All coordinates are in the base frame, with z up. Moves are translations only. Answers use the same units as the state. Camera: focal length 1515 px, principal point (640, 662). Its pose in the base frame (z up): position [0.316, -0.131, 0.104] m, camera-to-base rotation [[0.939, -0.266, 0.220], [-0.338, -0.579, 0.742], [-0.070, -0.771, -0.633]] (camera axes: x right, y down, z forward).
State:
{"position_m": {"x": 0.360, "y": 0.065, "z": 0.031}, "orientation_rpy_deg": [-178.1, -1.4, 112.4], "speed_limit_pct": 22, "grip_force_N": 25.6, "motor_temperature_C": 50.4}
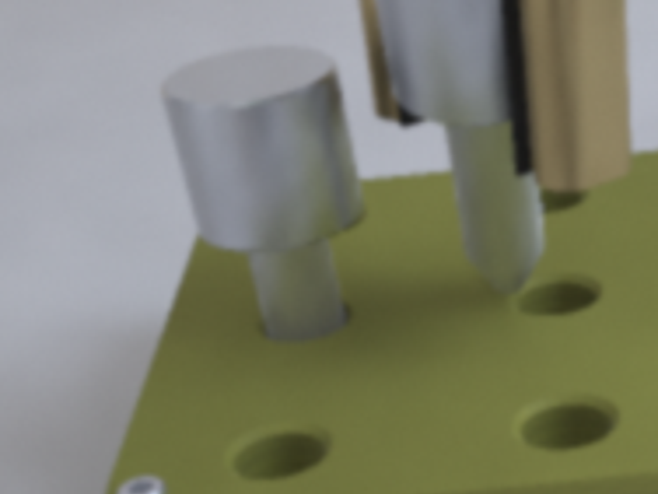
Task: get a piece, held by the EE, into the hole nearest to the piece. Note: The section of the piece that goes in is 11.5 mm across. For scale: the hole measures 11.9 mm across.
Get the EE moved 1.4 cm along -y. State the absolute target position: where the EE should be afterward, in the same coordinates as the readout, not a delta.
{"x": 0.360, "y": 0.051, "z": 0.031}

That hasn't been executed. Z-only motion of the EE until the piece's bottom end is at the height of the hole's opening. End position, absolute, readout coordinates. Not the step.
{"x": 0.360, "y": 0.065, "z": 0.030}
